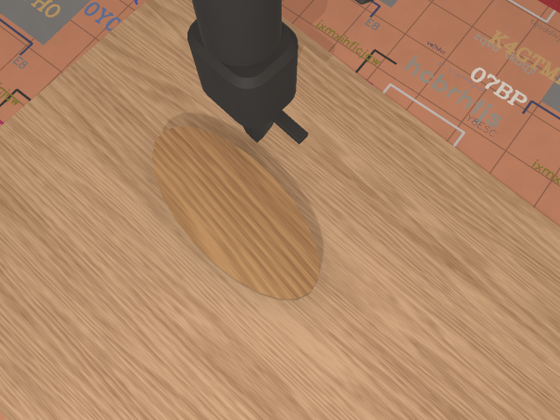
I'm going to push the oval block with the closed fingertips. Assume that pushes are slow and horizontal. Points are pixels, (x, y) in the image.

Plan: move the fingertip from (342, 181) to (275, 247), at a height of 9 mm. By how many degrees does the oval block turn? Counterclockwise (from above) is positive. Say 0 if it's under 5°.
-20
